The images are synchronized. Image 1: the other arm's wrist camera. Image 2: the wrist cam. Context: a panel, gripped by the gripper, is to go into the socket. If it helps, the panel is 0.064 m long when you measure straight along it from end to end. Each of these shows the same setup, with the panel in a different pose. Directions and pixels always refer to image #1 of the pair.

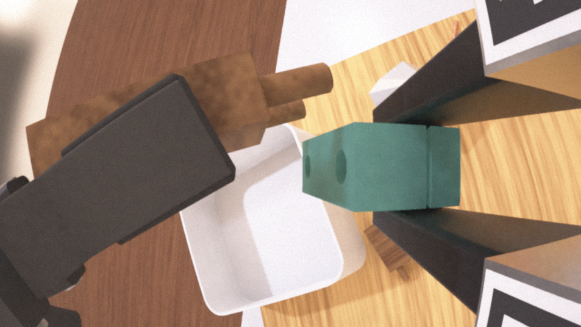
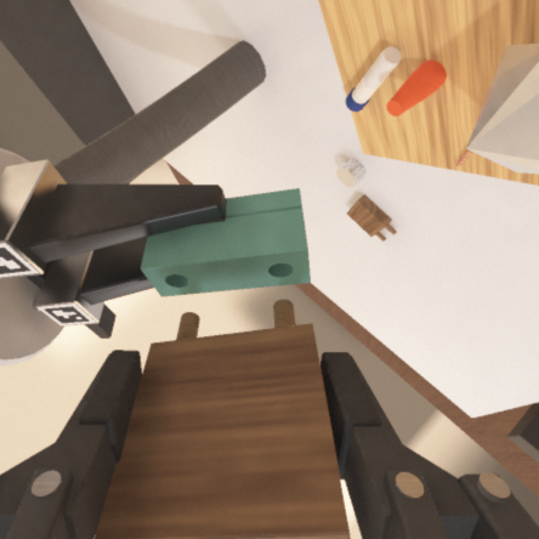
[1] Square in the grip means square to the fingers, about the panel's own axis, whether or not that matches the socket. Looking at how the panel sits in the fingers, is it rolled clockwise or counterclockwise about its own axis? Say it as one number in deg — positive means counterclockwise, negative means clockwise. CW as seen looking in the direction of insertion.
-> 13.8
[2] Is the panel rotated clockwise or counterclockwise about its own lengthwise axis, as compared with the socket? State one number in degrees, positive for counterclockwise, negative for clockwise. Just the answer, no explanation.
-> 1.6
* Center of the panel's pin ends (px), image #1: [313, 94]
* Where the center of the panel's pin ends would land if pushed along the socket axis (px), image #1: [321, 95]

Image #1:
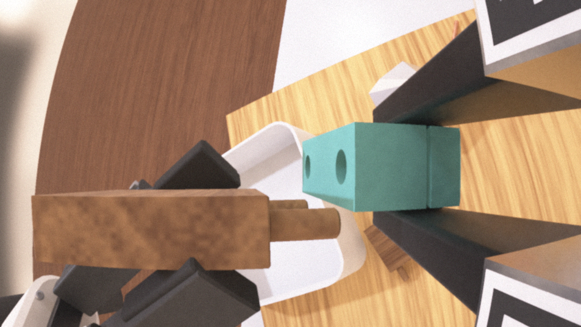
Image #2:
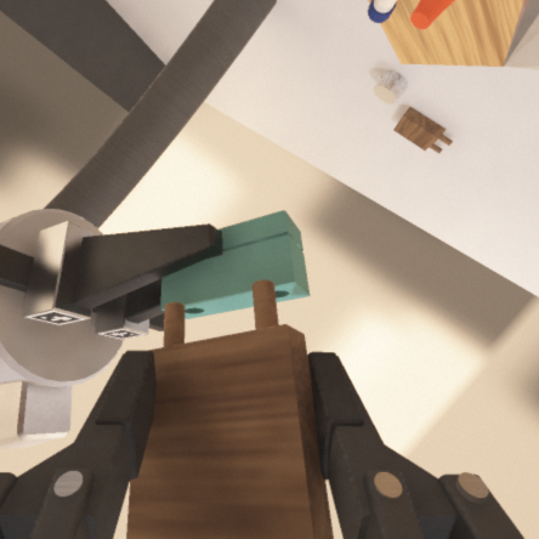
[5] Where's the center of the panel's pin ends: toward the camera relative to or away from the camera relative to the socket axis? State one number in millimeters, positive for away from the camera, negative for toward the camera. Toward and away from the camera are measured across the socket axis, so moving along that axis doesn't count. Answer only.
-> 1
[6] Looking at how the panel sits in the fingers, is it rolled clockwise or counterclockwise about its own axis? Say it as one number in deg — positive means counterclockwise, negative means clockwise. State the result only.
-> 29.6
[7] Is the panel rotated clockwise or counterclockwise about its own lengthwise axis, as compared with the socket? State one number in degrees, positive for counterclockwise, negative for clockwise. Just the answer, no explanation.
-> 2.4
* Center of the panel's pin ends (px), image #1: [319, 215]
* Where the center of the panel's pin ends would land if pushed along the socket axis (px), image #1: [320, 215]

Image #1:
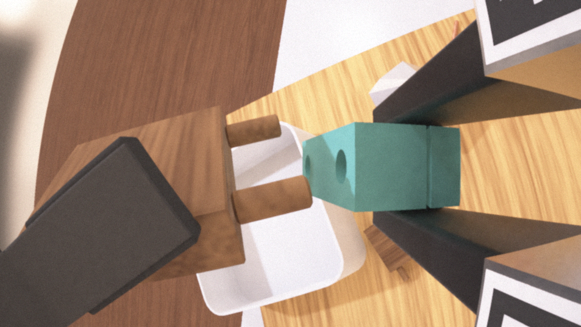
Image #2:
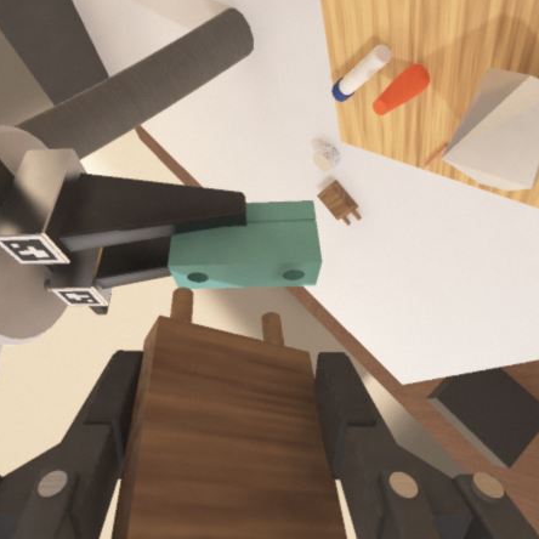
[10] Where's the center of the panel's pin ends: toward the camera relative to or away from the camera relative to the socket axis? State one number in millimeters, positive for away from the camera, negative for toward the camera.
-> -6
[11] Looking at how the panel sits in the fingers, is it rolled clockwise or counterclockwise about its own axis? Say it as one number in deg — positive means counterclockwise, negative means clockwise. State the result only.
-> -26.0
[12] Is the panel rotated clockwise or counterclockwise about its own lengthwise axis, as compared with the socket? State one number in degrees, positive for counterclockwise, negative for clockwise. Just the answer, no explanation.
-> -30.8
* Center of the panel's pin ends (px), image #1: [291, 151]
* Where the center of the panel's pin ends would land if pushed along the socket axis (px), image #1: [327, 152]

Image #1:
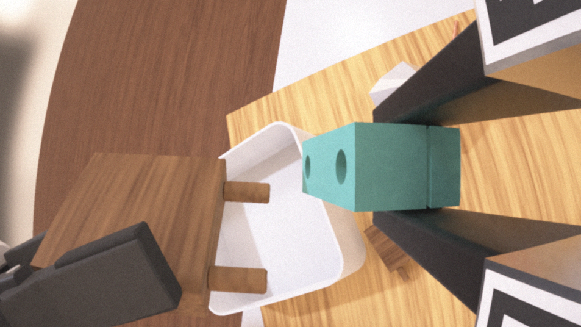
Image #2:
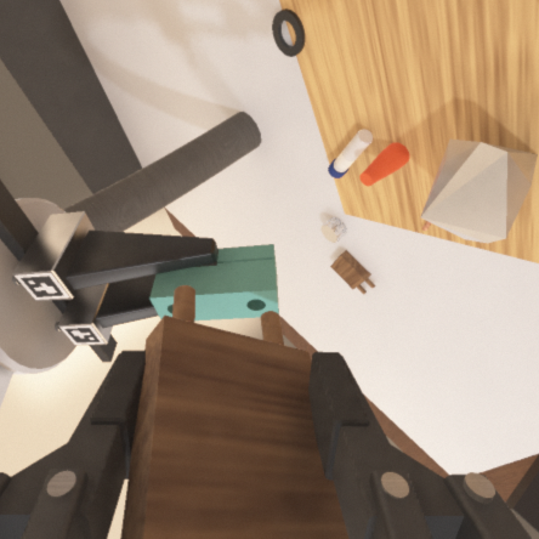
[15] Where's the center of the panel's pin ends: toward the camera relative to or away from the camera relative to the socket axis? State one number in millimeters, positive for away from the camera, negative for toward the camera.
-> 11
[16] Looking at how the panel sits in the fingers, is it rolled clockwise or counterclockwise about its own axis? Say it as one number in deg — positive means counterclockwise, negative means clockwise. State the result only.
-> -29.8
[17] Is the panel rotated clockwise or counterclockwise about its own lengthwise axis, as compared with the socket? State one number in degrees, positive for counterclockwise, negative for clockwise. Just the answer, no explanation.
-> -39.5
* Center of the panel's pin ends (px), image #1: [268, 232]
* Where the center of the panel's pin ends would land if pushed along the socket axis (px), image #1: [312, 231]

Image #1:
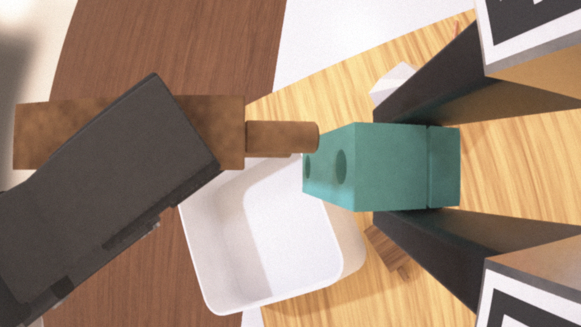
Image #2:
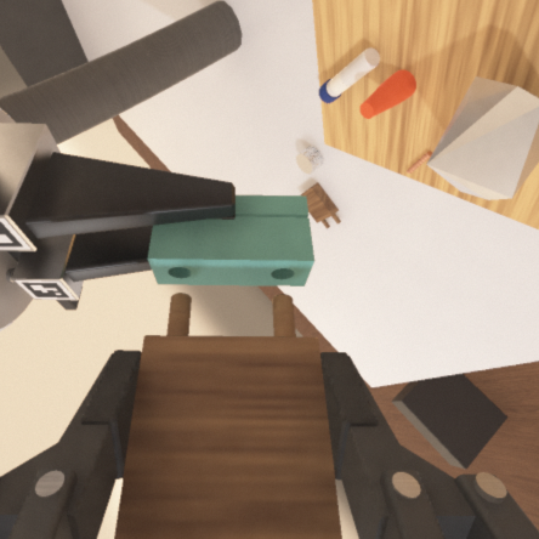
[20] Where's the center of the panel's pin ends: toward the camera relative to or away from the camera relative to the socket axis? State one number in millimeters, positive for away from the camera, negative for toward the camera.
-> 1
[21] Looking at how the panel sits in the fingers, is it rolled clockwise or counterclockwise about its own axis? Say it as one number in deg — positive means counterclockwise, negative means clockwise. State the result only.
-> 0.0
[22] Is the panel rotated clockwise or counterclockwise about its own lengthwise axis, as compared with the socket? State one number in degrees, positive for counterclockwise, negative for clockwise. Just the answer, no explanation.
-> 0.0
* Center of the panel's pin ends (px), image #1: [301, 143]
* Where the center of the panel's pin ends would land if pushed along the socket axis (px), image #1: [320, 143]

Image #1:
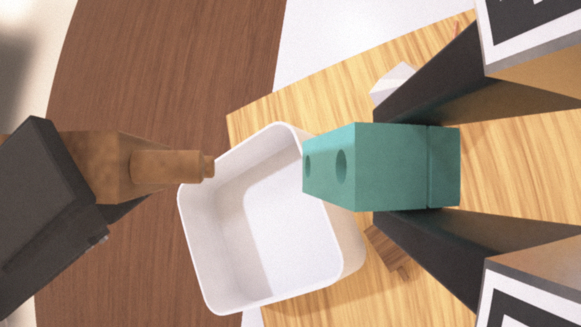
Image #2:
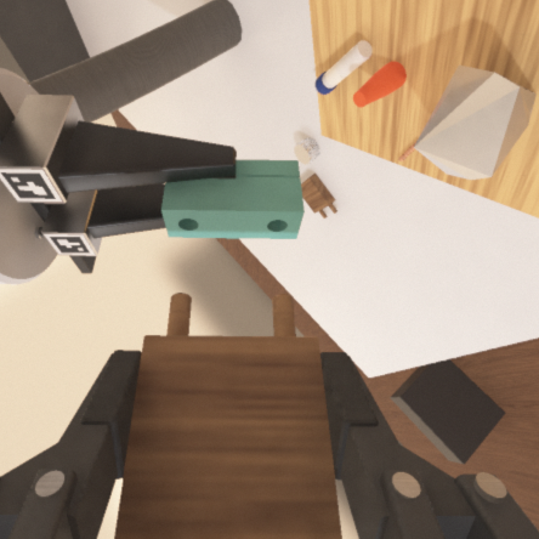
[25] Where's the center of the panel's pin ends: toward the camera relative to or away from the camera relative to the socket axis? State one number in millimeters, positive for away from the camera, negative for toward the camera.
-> 0
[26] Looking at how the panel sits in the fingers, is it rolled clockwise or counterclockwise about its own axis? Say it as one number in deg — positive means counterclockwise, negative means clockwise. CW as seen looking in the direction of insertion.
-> 0.0
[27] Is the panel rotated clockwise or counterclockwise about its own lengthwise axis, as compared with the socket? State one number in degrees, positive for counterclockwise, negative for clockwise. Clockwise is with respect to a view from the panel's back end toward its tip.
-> 0.0
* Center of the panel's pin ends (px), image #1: [209, 167]
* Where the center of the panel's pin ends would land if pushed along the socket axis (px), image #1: [321, 167]
